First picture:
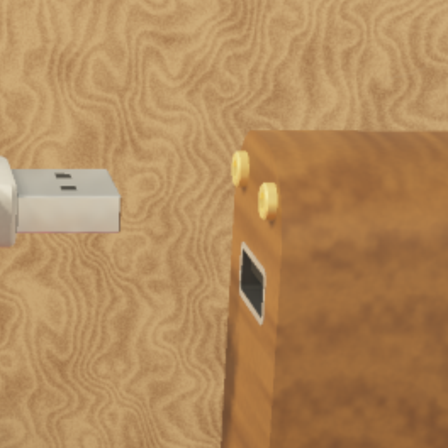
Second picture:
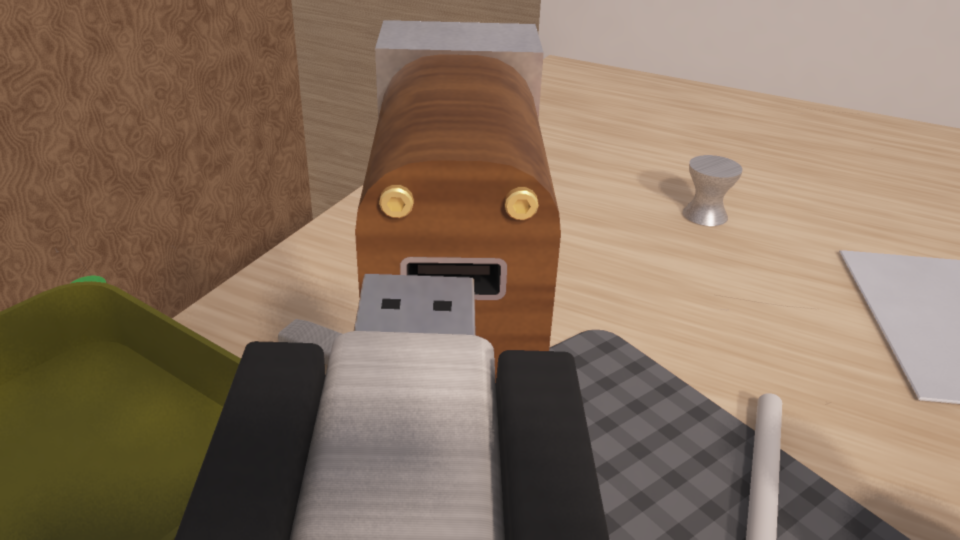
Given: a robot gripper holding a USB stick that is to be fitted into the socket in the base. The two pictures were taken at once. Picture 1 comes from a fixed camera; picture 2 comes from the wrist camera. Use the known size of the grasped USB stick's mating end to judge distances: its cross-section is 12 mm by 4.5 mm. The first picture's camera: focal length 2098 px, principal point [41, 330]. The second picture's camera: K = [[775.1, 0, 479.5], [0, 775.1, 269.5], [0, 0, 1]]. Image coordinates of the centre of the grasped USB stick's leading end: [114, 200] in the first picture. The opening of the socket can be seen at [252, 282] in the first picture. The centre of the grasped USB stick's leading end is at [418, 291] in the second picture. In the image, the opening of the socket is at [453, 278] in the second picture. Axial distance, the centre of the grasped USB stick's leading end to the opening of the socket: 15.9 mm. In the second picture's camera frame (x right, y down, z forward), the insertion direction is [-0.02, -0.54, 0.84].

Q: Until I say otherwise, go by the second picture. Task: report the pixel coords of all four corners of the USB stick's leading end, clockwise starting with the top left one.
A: [363, 272], [474, 276], [471, 309], [364, 306]

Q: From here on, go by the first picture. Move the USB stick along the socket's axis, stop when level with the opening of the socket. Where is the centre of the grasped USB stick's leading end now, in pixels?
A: [249, 200]

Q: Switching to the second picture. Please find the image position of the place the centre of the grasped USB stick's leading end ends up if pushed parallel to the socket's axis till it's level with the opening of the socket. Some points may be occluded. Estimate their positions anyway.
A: [424, 220]

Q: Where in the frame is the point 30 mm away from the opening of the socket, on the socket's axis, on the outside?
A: [451, 441]

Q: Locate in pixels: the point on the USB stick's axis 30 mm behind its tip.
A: [402, 509]

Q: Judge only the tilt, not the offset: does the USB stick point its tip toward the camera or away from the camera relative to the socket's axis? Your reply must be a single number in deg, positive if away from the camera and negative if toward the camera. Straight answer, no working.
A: 0

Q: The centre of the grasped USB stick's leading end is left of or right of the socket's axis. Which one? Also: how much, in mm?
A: Left, 4 mm

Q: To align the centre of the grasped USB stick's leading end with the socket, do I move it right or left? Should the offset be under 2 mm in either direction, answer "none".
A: Right

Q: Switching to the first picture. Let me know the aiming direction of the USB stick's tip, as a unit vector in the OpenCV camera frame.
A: [0.99, -0.01, 0.11]

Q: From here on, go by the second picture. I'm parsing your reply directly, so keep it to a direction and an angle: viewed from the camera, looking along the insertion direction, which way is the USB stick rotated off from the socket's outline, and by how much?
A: clockwise 2°

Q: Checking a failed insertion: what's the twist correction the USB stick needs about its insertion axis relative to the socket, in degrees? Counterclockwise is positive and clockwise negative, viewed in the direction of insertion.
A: 2°

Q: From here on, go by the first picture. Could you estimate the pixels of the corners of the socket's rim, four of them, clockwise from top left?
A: [242, 247], [264, 276], [262, 319], [240, 288]

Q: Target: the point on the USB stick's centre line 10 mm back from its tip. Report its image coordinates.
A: [28, 200]

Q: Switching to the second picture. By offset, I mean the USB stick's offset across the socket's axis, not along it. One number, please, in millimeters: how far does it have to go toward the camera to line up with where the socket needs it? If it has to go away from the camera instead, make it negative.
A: -9 mm
